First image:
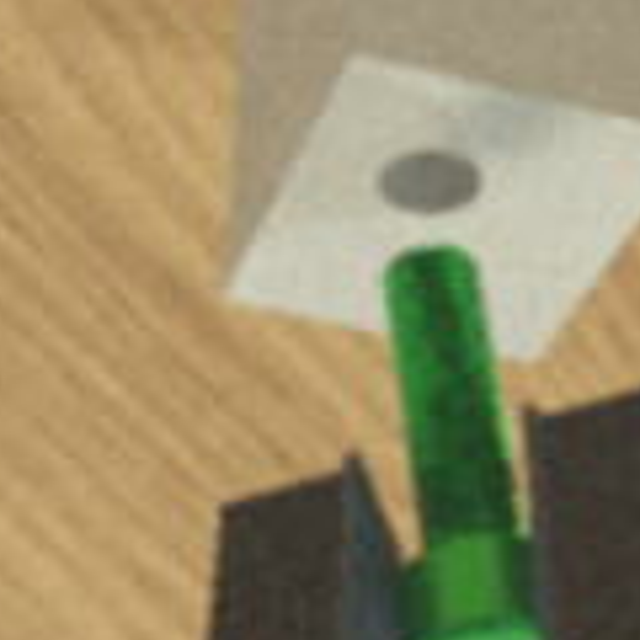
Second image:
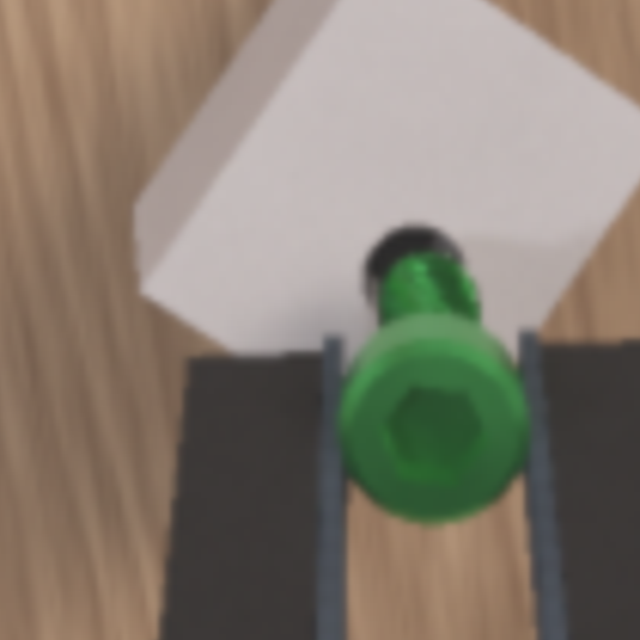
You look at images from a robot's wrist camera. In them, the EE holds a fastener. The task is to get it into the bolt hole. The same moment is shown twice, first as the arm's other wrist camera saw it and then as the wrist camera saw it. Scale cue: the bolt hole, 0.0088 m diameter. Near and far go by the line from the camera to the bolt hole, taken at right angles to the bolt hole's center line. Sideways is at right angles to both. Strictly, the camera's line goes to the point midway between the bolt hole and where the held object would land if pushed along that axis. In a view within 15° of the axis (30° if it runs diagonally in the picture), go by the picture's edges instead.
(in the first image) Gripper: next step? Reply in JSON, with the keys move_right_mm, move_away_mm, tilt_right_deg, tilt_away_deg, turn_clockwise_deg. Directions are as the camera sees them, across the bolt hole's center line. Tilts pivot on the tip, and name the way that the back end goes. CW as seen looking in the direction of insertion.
{"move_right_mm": 0.0, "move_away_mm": -0.1, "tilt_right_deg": -7, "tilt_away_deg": 2, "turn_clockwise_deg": 0}
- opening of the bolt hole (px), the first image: [429, 183]
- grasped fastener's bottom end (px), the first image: [430, 270]
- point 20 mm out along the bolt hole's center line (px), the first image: [429, 393]
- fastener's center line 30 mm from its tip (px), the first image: [483, 605]
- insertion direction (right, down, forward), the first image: [0.00, -0.79, 0.62]
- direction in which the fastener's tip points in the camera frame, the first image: [-0.13, -0.75, 0.64]
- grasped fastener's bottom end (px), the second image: [429, 301]
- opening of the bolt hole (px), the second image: [414, 277]
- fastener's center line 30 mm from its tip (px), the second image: [433, 412]
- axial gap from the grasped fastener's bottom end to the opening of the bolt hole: 9 mm
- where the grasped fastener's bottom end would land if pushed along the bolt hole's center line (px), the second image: [414, 276]
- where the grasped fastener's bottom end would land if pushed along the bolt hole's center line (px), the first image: [430, 184]
